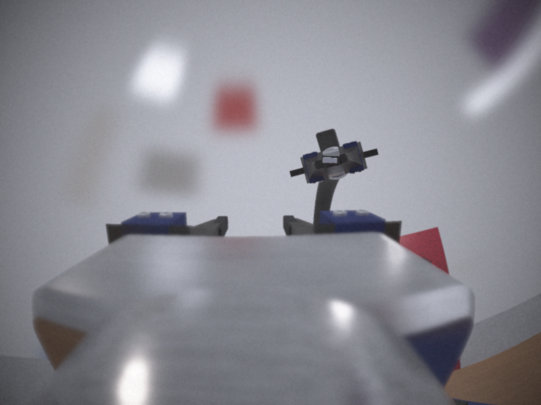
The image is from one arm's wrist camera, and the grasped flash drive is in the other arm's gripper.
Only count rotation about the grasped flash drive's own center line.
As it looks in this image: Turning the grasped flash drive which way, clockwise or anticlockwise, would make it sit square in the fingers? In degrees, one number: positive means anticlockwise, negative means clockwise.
15.4
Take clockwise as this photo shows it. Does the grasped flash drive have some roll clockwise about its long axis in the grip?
Yes
